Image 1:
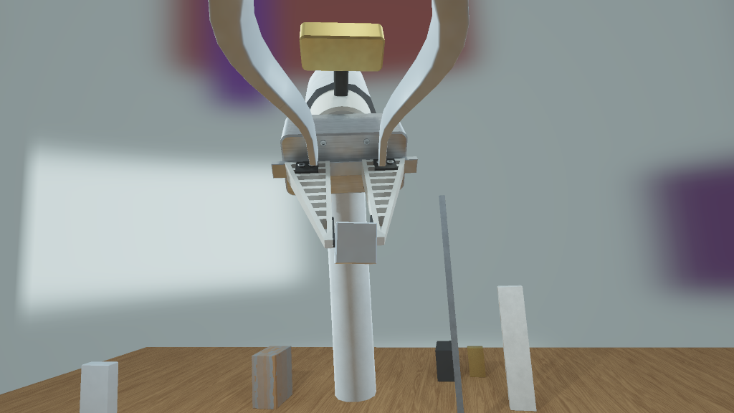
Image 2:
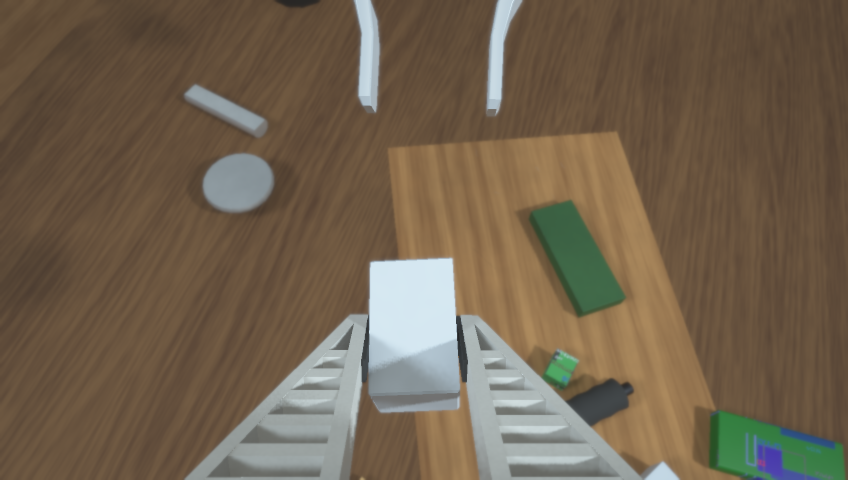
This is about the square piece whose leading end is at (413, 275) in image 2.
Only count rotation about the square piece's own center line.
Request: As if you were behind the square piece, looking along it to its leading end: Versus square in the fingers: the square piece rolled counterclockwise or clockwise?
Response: Counterclockwise

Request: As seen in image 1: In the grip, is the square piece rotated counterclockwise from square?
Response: No

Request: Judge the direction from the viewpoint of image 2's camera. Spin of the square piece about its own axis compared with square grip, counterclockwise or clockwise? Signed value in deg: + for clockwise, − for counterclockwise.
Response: -4.1
